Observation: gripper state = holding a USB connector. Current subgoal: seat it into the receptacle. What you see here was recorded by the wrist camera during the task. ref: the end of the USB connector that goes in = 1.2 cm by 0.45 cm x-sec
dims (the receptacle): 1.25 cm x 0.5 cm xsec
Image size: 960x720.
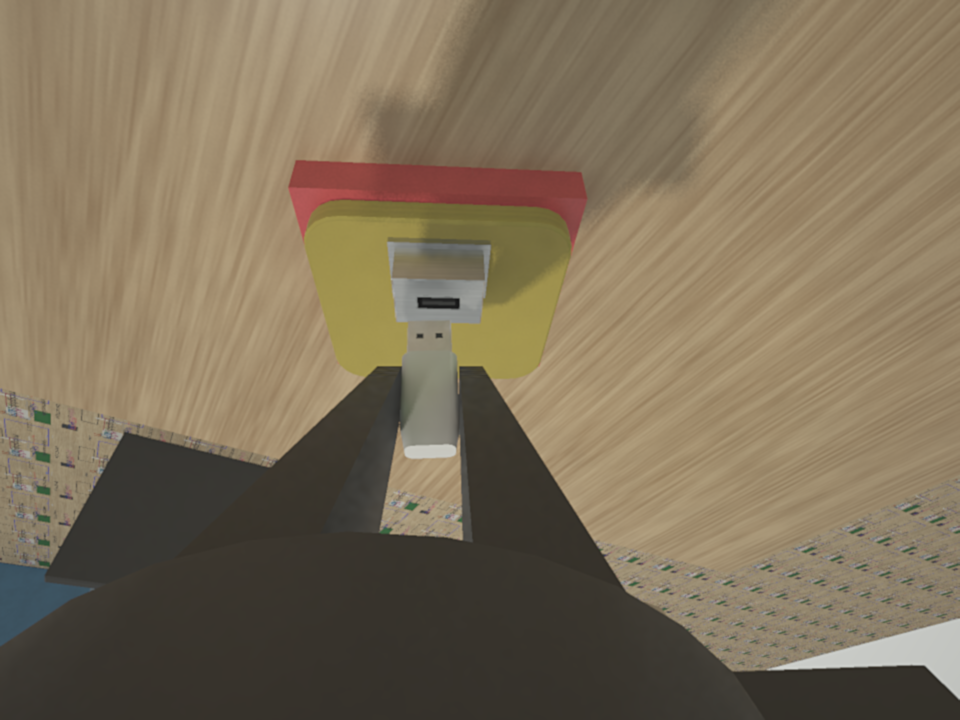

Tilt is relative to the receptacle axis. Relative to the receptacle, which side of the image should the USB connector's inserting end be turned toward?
Right
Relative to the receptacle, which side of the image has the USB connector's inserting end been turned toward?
Left
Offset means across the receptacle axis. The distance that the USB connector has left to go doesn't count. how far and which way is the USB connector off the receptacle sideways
2.4 mm left
